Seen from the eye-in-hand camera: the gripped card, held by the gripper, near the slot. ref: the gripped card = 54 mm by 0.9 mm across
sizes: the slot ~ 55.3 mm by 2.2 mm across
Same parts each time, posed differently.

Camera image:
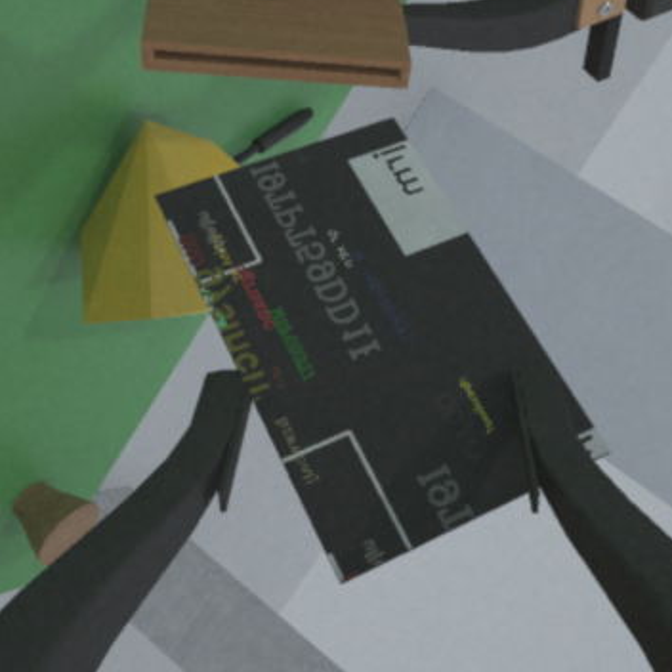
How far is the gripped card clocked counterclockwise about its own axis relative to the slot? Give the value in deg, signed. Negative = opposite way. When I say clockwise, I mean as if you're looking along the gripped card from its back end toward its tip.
+6

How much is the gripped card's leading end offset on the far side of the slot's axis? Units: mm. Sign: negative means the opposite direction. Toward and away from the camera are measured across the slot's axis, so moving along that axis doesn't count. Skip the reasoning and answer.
+3

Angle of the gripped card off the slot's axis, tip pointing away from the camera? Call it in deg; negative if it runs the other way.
-13

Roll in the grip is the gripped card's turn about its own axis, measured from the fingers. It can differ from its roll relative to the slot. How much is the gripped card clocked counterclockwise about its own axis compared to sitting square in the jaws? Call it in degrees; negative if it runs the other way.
-6
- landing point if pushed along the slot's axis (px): (278, 77)
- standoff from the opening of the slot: 29 mm

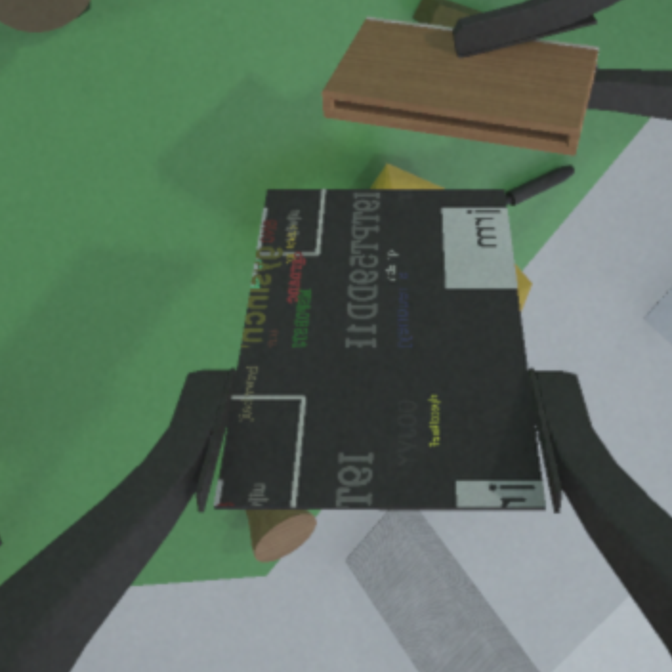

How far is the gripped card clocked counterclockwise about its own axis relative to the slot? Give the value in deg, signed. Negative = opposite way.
0

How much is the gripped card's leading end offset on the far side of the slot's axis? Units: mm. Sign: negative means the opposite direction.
+11

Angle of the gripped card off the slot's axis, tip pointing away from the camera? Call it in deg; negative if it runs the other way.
+6

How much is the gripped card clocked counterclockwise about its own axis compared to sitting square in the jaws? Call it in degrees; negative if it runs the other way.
0
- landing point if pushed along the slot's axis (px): (405, 146)
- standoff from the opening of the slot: 17 mm

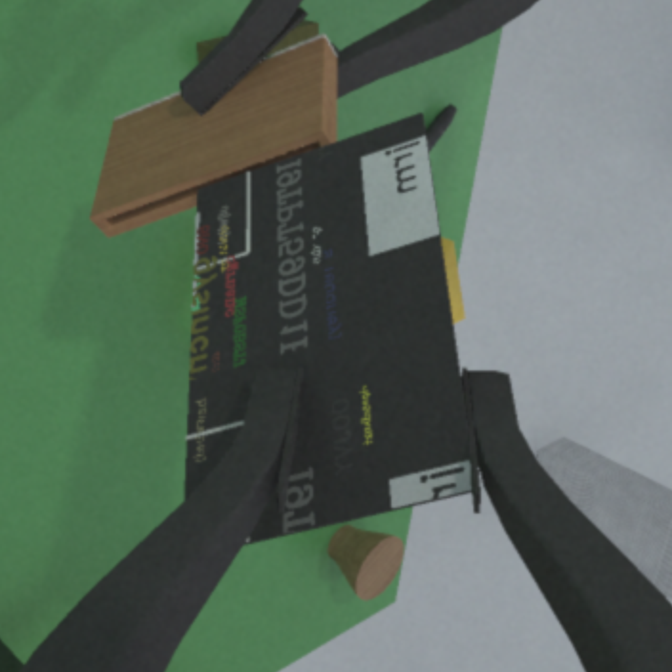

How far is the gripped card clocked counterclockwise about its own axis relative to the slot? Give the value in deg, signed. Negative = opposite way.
-2

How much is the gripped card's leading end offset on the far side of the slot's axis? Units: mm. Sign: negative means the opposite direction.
-14

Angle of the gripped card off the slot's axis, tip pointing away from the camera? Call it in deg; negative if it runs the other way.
-5

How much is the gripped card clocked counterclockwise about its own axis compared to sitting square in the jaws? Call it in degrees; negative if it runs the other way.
+21
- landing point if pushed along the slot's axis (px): (306, 150)
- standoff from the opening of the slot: 1 mm

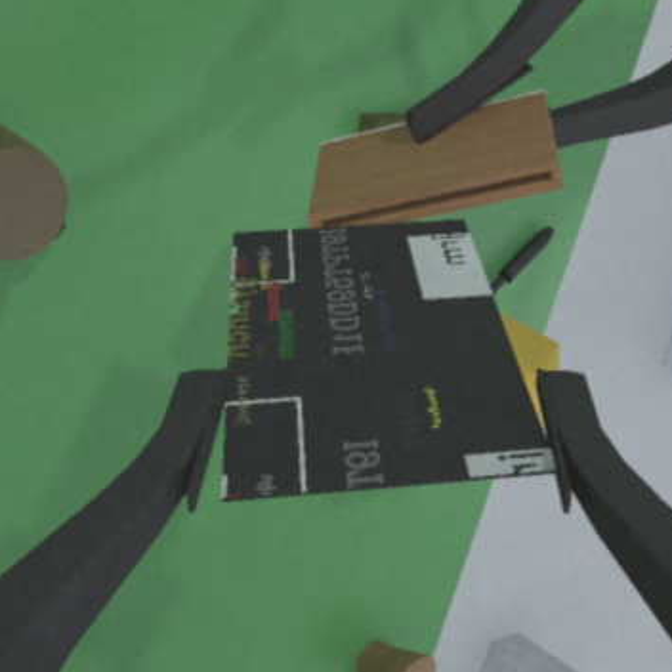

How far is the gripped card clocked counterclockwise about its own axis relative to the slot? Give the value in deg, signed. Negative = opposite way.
-16

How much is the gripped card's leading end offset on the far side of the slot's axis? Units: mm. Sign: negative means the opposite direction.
+5

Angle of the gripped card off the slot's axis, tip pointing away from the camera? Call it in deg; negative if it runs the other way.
+5

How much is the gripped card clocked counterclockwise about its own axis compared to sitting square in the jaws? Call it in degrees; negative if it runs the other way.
0
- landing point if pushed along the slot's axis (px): (351, 214)
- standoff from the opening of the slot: 5 mm

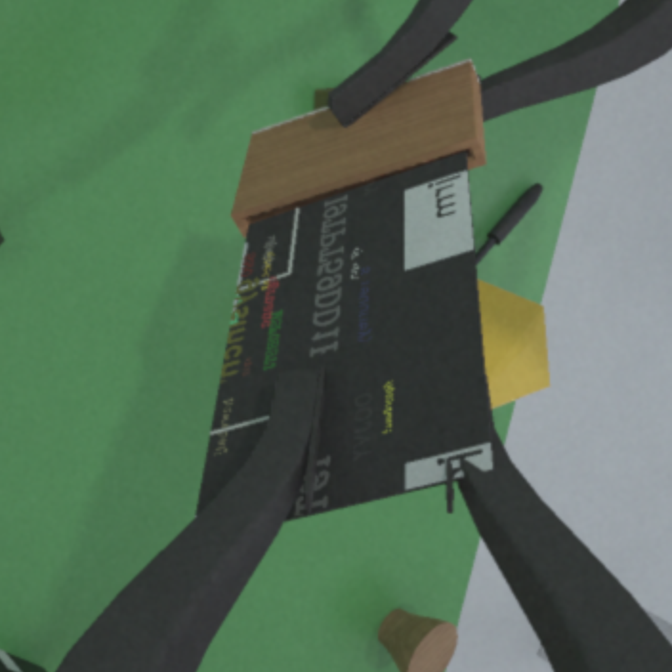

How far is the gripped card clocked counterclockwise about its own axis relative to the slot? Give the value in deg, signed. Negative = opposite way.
+1

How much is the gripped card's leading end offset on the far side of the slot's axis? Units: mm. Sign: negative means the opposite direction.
0

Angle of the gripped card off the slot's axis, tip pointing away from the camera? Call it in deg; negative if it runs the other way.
-2

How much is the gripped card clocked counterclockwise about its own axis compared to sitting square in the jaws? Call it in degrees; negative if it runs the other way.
+22
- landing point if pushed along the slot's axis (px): (354, 188)
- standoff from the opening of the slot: 1 mm

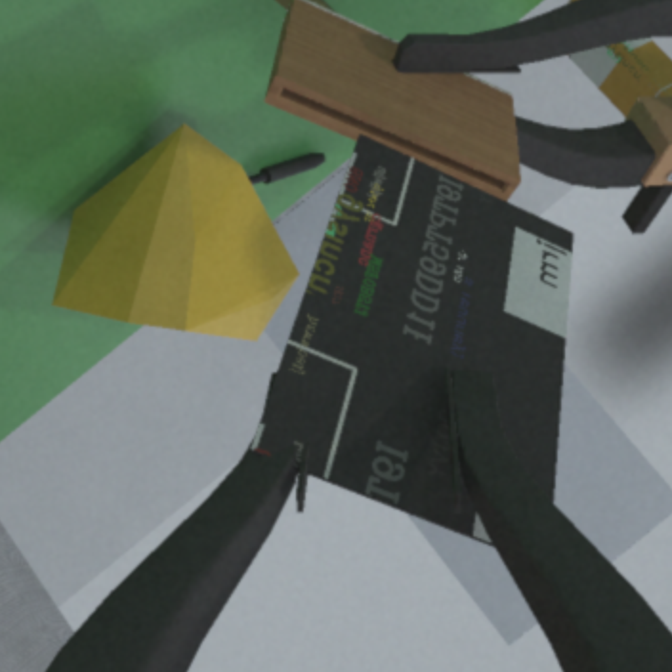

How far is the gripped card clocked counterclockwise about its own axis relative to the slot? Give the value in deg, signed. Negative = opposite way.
+2

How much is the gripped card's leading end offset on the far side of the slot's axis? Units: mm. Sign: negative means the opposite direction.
+8

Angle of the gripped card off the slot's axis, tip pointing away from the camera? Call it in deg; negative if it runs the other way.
-1

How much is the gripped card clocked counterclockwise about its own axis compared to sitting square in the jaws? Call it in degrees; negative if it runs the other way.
-23
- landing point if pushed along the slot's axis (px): (468, 171)
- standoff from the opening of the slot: 5 mm
